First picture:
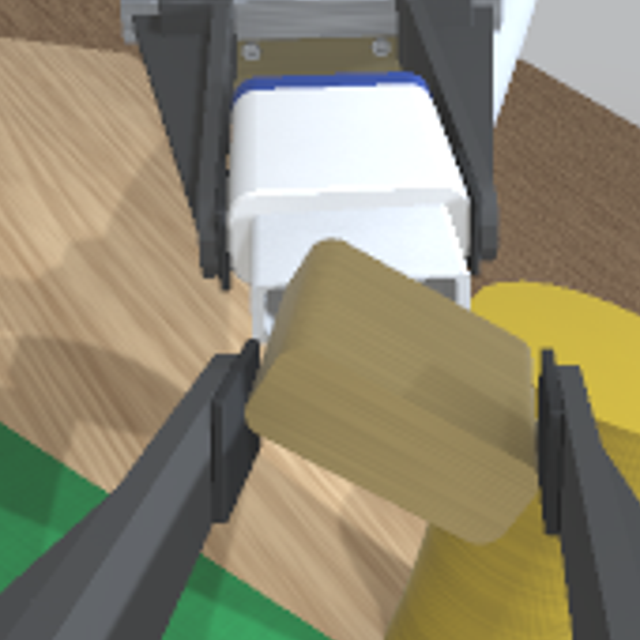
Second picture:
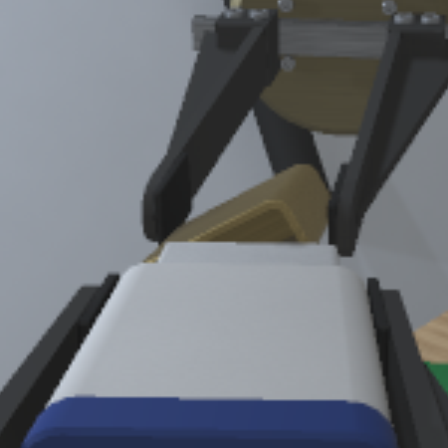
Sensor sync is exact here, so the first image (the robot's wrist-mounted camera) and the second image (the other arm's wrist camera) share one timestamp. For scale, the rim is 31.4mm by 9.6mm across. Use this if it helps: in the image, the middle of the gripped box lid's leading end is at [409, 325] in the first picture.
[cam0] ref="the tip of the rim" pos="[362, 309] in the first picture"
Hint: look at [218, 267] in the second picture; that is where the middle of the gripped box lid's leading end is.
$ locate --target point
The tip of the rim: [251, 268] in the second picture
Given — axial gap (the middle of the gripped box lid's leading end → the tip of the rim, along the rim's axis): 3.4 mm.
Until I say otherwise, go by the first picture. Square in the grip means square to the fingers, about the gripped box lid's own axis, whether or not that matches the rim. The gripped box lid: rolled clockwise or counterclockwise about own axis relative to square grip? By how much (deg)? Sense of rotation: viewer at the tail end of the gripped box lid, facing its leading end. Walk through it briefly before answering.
Across its leading end, its midline runs from [299, 265] to [514, 383]
Square in the fingers, that would run from [283, 321] to [534, 329]
So it's rolled about 31° clockwise
=> Clockwise, 31°

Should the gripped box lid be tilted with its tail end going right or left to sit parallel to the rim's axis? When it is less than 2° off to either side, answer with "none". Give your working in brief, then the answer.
Leading end at [409, 325]
20 mm back along its center line: [398, 409]
If it were straight, that would be at [427, 411]
The difference has a component of 28.2 px left
At about 7.97 px/mm, that's 28.2 / 7.97 = 3.5 mm
Its tail end leans asin(3.5 / 20) = 10° that way, so its leading end points right
=> Right

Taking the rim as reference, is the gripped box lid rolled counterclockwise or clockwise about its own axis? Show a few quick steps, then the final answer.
Across its leading end, its midline runs from [299, 265] to [514, 383]
Matched to the rim, that would run from [283, 321] to [534, 329]
So it's rolled about 31° clockwise
=> Clockwise

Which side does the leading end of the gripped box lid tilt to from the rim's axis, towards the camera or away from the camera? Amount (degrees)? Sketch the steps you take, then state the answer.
If it were straight, the gripped box lid would be seen about 33° from end-on
It's seen about 31° from end-on
Its tail end leans 33 - 31 = 2° towards the camera, so its leading end points away from the camera
=> Away, 2°

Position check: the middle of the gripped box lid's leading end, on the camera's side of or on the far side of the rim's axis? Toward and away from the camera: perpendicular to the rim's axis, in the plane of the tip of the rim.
Far side

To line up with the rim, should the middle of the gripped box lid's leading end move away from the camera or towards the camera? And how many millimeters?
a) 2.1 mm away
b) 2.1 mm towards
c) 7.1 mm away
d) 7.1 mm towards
b

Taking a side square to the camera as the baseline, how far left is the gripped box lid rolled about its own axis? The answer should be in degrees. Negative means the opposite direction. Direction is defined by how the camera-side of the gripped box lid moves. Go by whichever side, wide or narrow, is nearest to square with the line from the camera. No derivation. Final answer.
-25
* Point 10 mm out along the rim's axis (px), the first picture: [368, 348]
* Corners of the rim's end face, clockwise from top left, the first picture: [249, 286], [471, 273], [469, 330], [253, 345]
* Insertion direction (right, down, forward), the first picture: [-0.15, -0.42, 0.90]
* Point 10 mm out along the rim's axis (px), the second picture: [254, 251]
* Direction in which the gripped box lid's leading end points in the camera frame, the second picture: [-0.18, 0.22, -0.96]
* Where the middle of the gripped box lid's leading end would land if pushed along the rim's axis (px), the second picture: [216, 273]
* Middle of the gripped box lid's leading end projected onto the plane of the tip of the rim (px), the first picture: [406, 312]

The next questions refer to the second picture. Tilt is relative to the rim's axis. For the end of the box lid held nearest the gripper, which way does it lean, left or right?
right

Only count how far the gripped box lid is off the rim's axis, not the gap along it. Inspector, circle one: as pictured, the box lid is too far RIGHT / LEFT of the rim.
Left

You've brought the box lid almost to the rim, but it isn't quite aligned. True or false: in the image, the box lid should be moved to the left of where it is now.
False

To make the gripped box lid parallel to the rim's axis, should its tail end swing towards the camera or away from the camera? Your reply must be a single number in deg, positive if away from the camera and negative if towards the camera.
4

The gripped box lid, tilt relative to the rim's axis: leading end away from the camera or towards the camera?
Away
